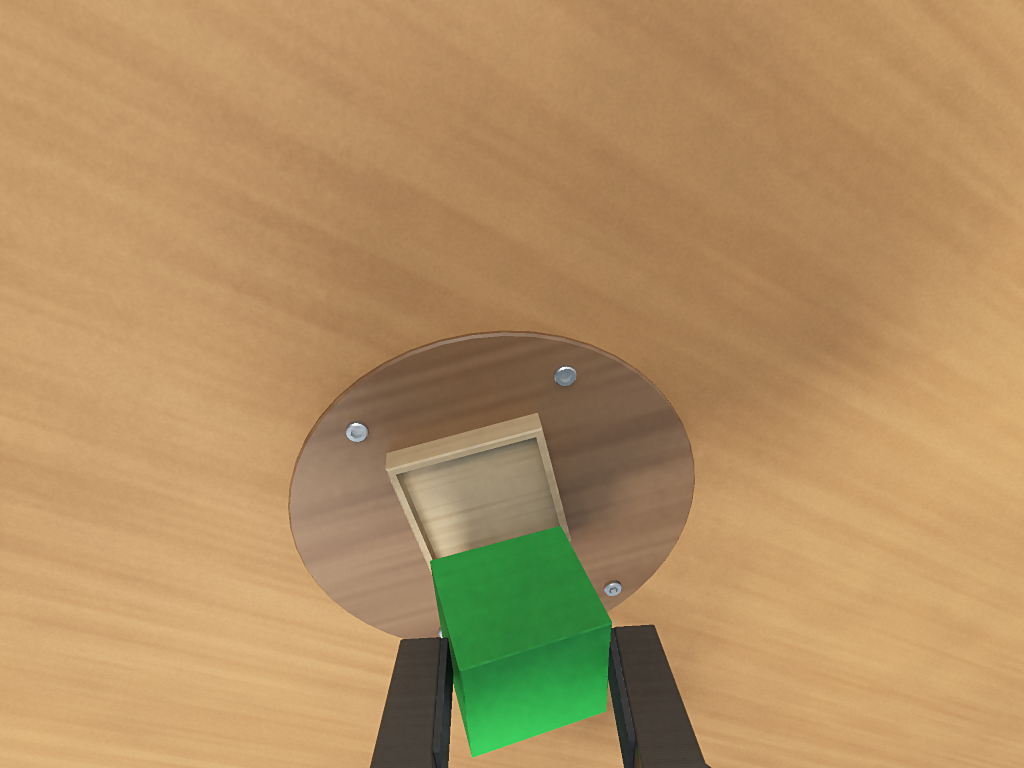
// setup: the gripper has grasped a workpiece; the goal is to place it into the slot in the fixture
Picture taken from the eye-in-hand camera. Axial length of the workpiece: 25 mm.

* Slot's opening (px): (484, 508)
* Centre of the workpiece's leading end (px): (500, 587)
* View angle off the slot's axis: 42 degrees
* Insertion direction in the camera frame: [-0.12, -0.50, 0.86]
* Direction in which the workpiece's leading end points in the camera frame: [-0.30, -0.50, 0.81]
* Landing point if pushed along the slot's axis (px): (493, 539)
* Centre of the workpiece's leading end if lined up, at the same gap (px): (490, 556)
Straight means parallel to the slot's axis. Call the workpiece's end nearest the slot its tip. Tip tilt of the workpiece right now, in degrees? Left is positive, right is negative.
+10°
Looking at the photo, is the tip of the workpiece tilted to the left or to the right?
To the left.
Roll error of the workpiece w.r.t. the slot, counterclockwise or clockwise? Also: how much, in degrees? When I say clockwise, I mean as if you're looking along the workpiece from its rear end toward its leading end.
Clockwise, 10 degrees
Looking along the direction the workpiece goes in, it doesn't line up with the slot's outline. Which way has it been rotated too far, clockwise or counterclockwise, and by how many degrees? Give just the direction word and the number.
clockwise 10
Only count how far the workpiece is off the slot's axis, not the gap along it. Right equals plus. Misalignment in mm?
1.2 mm
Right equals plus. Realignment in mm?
-1.2 mm
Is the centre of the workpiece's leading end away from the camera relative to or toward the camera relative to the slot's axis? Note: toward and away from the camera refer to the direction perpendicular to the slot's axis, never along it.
Away
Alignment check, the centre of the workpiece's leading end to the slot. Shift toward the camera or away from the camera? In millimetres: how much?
Toward, 9.6 mm
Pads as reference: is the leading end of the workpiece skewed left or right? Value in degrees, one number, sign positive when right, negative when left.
-16
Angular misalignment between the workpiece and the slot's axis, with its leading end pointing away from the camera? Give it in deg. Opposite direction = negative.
-2
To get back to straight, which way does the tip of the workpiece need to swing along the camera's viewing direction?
Away from the camera
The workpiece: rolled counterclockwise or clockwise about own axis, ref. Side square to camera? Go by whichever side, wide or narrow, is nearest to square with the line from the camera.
Clockwise
